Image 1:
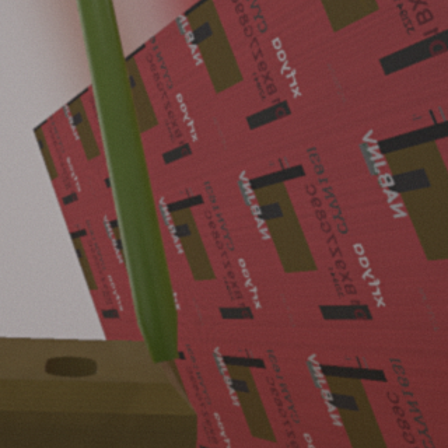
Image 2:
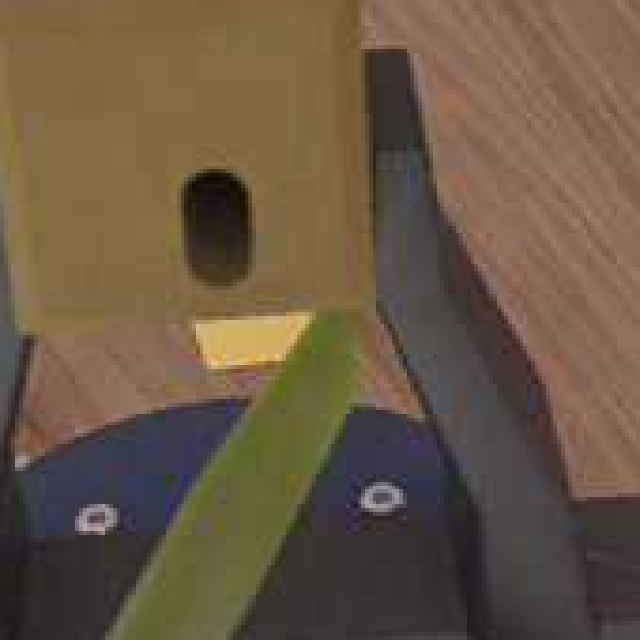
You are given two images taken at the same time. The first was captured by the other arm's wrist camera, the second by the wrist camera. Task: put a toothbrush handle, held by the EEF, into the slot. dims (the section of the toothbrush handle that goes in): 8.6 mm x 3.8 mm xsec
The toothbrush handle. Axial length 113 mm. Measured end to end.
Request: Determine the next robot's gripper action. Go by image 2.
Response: Swing the toothbrush handle's tail end 12° to the right and 11° further from the camera, pivoting on its leading end. Move the toothbrush handle 9.4 mm to the left and 9.9 mm nearer to the camera. Then guide it straight in.
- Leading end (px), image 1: (165, 360)
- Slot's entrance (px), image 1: (71, 366)
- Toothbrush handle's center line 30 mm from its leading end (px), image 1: (110, 81)
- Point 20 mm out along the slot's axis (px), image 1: (78, 185)
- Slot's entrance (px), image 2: (217, 229)
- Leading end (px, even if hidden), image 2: (341, 345)
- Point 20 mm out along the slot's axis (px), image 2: (216, 339)
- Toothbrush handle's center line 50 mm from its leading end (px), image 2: (193, 593)
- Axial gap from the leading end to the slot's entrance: 2.8 mm
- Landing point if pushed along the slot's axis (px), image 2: (339, 330)
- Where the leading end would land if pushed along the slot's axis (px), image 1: (164, 390)
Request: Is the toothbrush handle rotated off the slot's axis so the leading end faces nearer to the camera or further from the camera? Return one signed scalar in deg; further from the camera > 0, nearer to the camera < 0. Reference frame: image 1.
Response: -11
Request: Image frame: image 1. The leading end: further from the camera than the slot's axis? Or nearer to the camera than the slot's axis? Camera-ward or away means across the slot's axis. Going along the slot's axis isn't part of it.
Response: Nearer
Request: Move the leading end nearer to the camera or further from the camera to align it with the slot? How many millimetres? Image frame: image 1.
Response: Further, 9.4 mm
